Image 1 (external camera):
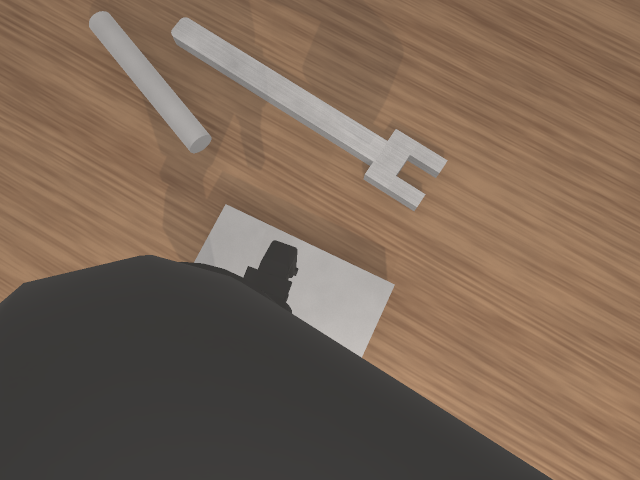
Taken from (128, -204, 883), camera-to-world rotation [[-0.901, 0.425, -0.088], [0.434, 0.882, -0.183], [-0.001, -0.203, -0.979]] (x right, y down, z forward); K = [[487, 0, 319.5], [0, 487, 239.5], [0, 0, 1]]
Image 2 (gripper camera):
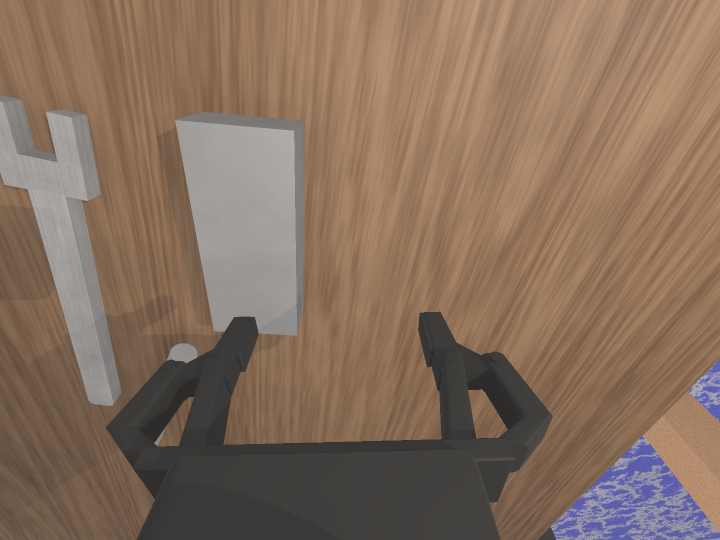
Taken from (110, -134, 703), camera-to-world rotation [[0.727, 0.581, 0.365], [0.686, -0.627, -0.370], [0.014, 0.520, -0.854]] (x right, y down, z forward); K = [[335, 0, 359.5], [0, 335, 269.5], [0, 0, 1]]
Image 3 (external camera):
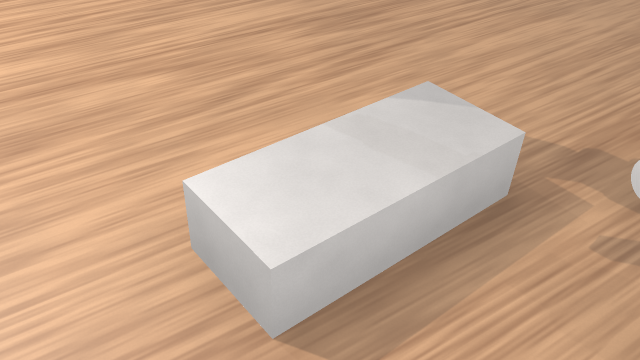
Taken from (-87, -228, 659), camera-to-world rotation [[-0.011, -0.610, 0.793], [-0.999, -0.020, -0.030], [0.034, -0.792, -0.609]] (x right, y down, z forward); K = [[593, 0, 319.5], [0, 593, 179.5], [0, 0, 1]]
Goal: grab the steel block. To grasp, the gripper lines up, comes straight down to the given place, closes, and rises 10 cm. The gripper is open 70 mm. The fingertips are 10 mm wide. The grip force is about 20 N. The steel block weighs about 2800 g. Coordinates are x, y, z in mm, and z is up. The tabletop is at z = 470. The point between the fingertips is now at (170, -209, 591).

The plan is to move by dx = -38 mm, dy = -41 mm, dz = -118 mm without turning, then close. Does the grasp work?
No.
